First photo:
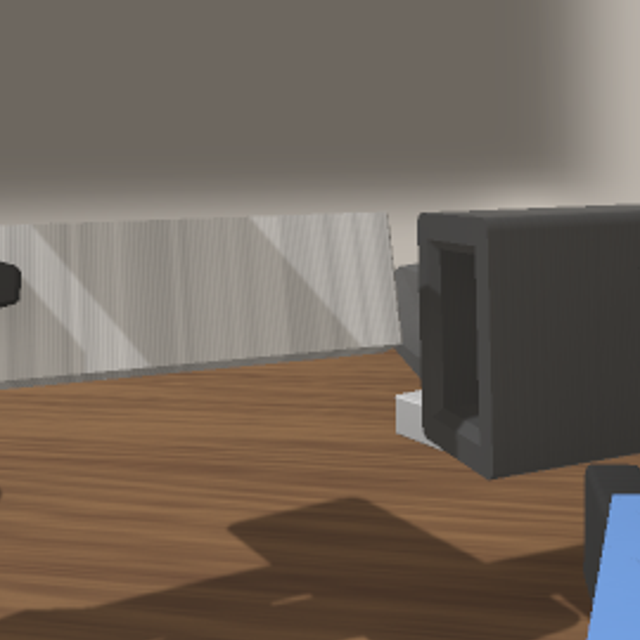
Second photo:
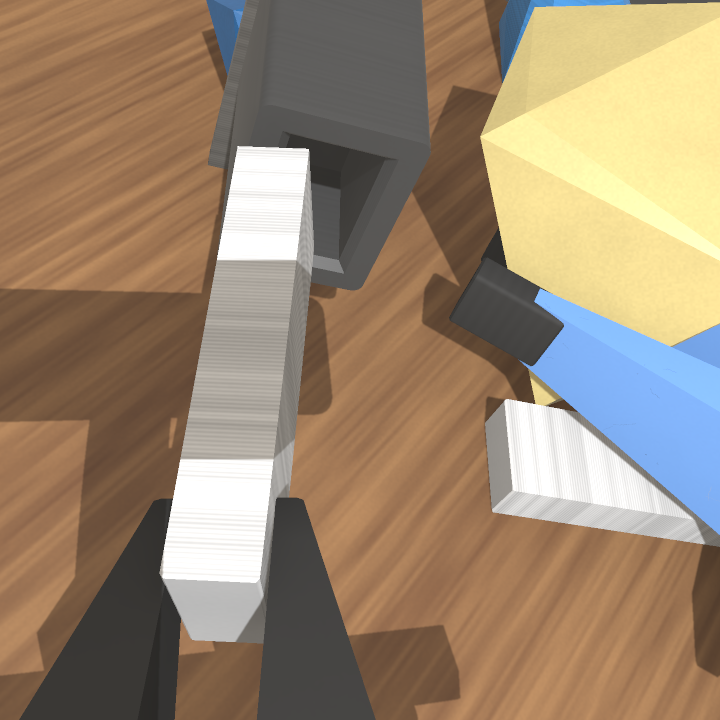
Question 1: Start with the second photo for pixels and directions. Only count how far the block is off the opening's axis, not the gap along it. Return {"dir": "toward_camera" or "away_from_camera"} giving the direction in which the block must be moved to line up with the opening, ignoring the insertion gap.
{"dir": "away_from_camera"}
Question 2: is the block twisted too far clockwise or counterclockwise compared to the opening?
counterclockwise
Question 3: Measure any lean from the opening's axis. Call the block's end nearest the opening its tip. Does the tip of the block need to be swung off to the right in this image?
No.
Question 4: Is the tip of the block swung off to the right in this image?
Yes.
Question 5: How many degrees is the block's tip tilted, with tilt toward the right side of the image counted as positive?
2°
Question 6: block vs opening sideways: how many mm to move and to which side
6.6 mm, right
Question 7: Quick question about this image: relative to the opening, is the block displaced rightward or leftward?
It's displaced leftward.
